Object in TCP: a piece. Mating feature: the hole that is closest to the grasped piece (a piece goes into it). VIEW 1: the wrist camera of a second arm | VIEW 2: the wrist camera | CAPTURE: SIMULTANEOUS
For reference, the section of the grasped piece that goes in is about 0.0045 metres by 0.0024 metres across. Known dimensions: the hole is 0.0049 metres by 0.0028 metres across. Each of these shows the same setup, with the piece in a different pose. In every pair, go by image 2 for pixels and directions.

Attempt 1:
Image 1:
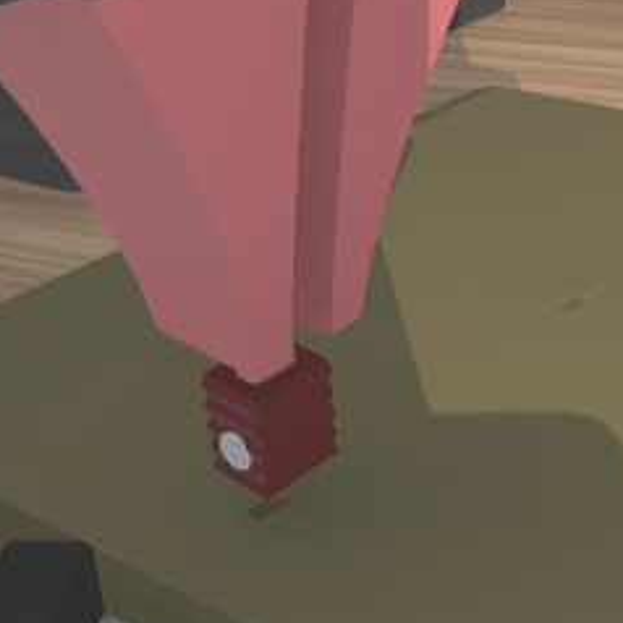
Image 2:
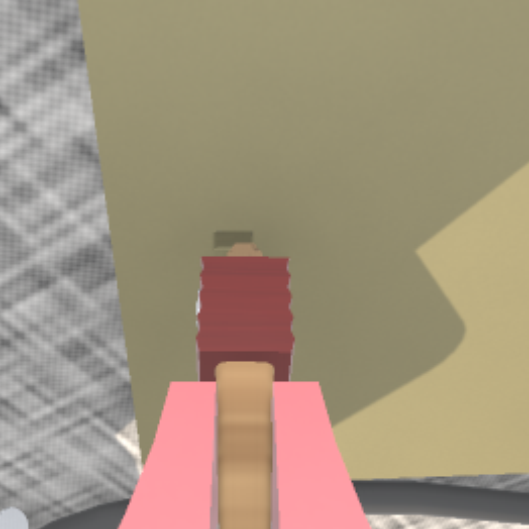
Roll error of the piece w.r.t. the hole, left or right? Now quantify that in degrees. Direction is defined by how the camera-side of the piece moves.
1° right
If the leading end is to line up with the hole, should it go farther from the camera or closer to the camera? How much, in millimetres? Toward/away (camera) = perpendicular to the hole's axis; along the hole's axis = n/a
0.6 mm closer
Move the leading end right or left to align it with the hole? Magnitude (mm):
1.5 mm left
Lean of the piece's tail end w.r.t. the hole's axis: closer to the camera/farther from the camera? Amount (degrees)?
7° farther
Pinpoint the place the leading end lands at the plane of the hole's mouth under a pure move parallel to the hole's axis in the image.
[244, 243]
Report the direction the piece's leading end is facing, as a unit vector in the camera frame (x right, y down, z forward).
[0.00, -0.61, 0.79]

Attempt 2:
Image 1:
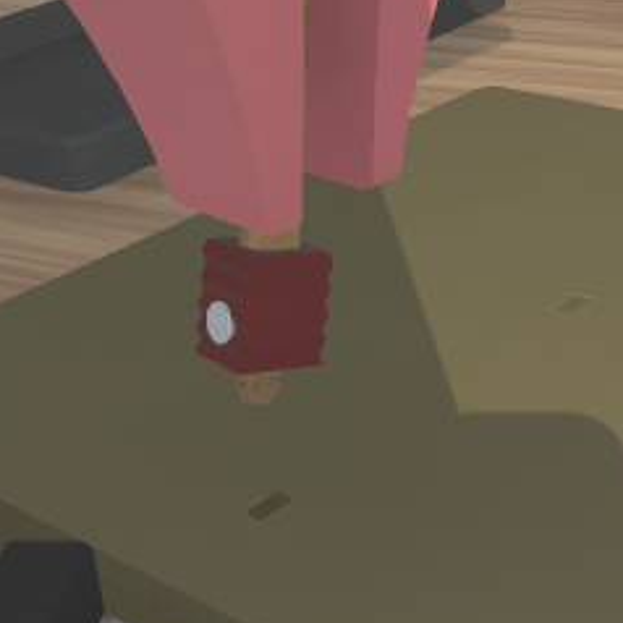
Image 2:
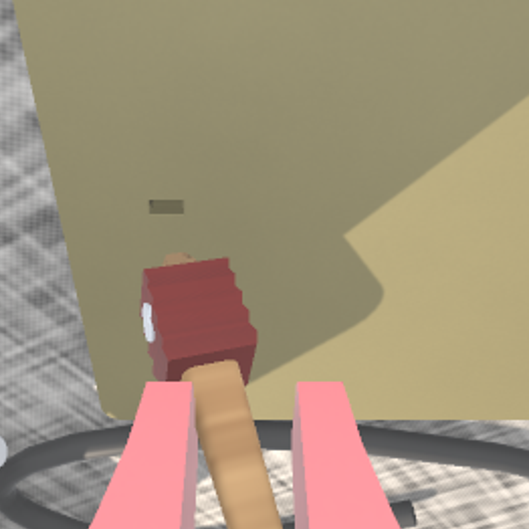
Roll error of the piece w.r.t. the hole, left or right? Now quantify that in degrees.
8° right
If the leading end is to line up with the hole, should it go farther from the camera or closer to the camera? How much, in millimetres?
2.4 mm farther
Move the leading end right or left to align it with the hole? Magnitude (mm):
2.1 mm left
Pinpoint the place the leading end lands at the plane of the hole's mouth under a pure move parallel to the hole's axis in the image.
[182, 197]
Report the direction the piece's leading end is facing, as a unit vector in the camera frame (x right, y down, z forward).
[-0.30, -0.55, 0.78]

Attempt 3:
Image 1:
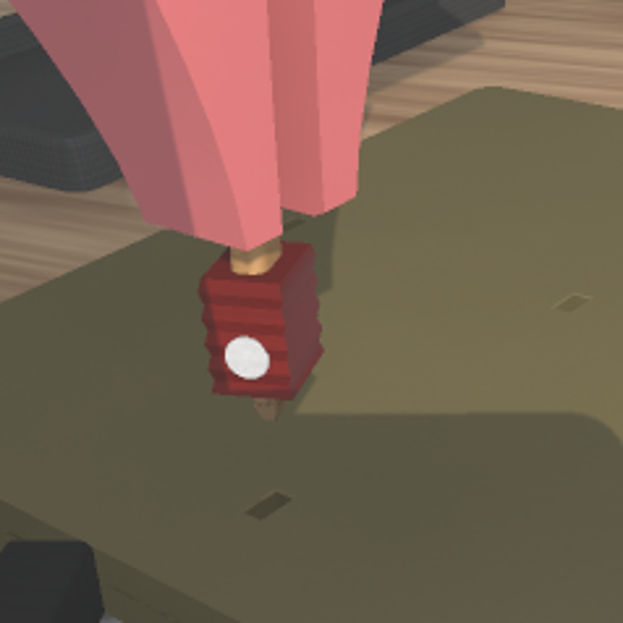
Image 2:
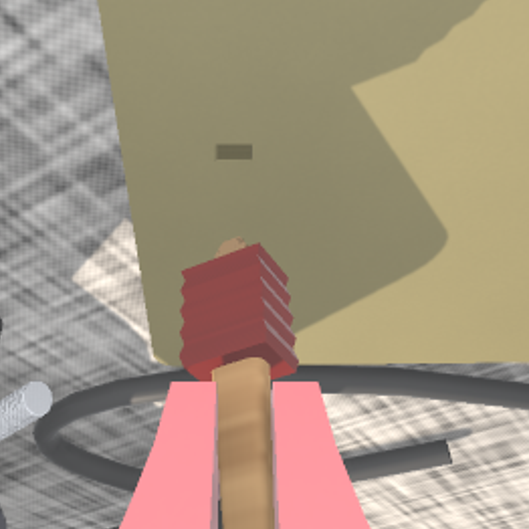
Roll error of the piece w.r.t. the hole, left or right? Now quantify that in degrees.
27° left
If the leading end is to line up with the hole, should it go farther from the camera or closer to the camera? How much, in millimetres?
3.8 mm closer
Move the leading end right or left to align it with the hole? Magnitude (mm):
0.0 mm
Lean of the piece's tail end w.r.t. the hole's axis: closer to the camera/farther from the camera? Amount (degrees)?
2° farther
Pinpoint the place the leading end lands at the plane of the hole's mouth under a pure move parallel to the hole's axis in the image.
[233, 172]
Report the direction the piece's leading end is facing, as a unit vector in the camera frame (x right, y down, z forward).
[-0.06, -0.64, 0.76]

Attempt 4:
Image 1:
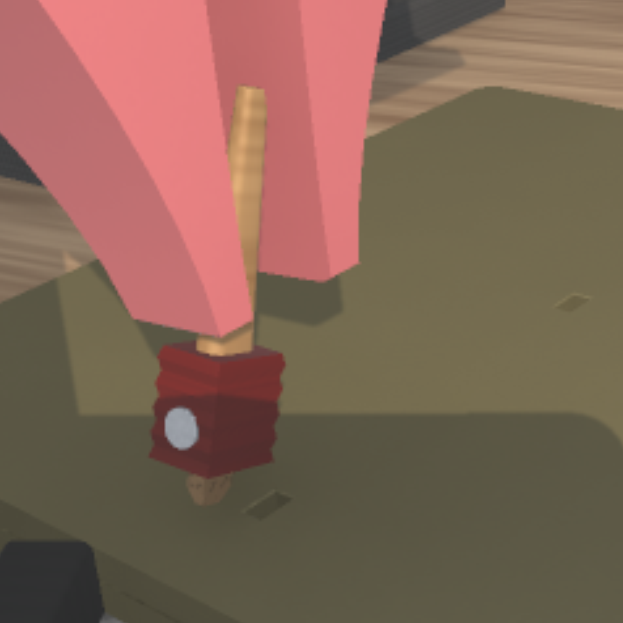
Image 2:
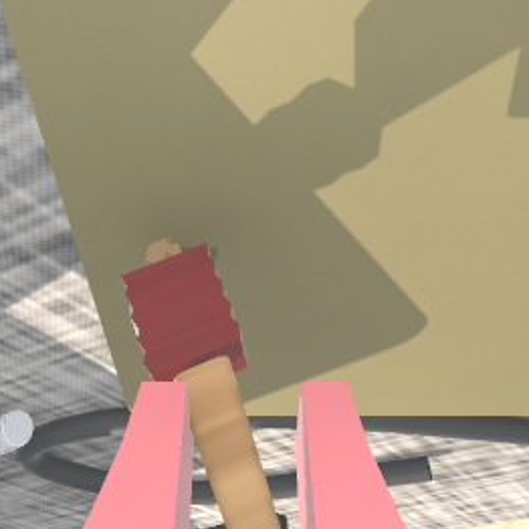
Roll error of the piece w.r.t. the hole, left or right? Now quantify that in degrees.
7° left
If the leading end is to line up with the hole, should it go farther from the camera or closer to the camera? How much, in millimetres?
3.9 mm farther
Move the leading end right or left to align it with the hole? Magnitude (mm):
5.2 mm right
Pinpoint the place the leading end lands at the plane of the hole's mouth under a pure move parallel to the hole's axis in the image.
[160, 234]
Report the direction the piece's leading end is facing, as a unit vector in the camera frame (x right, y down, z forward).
[-0.35, -0.65, 0.67]
